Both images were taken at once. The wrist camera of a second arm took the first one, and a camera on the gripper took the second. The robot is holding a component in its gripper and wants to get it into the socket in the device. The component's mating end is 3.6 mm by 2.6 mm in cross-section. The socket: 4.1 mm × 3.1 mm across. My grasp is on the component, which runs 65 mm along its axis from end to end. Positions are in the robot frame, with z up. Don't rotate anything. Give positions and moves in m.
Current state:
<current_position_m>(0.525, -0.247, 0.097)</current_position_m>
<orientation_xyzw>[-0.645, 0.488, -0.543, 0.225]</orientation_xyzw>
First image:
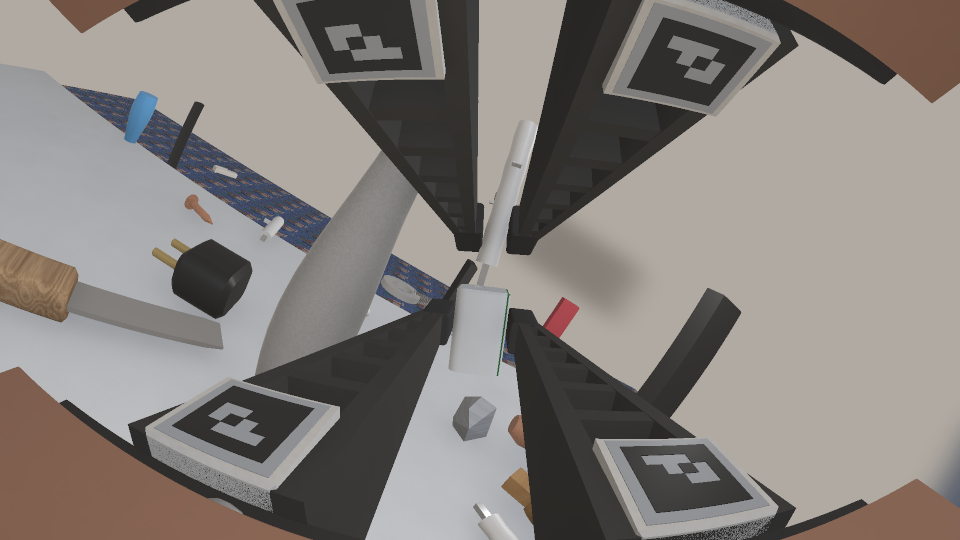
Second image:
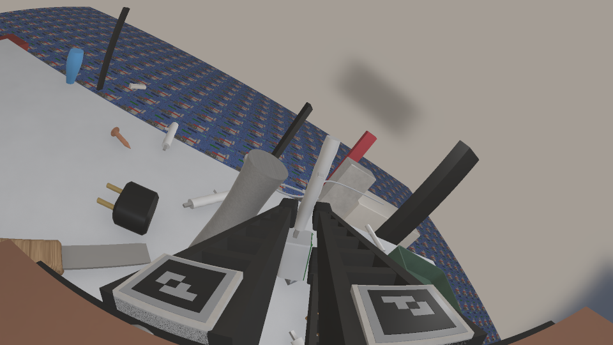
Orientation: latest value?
[-0.645, 0.488, -0.543, 0.225]
